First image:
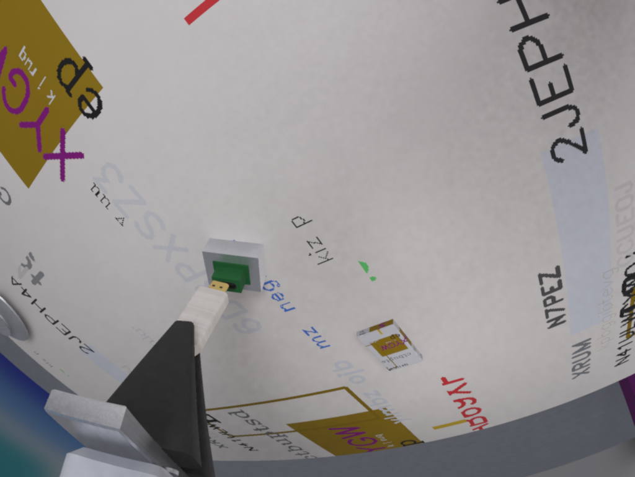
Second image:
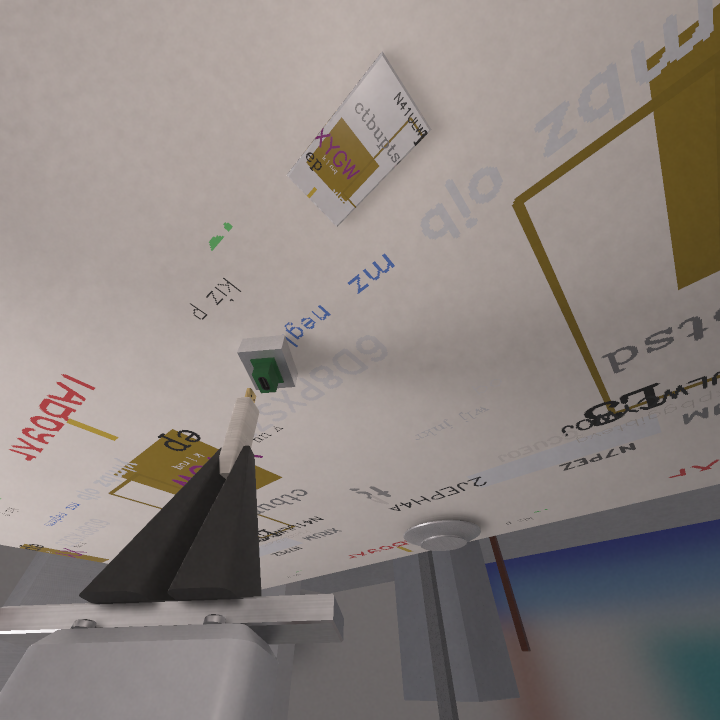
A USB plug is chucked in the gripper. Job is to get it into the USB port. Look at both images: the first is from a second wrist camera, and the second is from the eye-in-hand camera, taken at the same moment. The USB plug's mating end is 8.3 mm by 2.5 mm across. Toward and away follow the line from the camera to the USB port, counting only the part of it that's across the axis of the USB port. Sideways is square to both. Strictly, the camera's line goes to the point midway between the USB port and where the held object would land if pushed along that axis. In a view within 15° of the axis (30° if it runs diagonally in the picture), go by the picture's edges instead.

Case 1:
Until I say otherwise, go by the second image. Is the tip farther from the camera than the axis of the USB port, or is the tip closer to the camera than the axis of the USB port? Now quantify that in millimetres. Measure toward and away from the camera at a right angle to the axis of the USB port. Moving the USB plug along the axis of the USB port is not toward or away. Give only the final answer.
farther, 3 mm
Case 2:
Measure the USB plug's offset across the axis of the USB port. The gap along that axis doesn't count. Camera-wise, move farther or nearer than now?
Nearer
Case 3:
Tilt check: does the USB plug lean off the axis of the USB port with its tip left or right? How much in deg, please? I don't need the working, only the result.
left, 2 degrees
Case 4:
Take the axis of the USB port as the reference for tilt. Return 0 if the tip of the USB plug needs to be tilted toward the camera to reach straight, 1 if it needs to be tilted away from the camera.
1
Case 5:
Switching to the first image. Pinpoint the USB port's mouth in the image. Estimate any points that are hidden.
[226, 285]
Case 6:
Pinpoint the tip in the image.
[220, 283]
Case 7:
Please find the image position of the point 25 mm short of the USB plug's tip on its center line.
[195, 324]
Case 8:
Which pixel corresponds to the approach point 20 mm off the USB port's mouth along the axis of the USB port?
[212, 317]
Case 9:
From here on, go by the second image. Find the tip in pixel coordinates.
[251, 392]
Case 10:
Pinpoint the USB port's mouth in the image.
[264, 383]
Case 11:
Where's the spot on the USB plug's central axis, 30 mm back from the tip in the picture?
[236, 451]
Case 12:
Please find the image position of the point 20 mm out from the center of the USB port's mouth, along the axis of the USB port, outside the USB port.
[255, 416]
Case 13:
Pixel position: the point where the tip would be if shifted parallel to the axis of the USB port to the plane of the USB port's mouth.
[253, 385]
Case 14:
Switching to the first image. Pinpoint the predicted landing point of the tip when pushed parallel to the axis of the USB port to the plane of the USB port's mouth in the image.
[223, 276]
